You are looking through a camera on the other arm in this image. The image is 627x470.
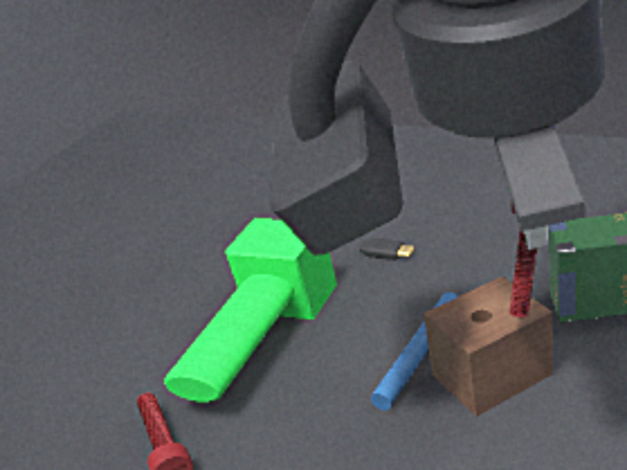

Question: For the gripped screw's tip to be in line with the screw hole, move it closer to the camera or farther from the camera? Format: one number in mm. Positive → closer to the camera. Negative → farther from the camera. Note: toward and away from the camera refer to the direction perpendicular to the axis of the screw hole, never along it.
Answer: -11

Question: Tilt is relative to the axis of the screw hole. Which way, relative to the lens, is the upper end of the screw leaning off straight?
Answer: Away from the lens

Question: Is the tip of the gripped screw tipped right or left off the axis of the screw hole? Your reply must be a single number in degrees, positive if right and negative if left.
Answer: -10

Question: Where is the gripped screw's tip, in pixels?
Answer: (519,314)

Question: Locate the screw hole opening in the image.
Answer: (481,316)

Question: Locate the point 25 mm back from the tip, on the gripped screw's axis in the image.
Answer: (526,252)

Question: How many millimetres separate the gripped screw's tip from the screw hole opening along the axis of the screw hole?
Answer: 8 mm

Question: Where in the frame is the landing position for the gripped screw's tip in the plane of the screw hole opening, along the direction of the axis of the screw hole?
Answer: (520,330)

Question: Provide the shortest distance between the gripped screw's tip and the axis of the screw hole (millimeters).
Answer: 19 mm
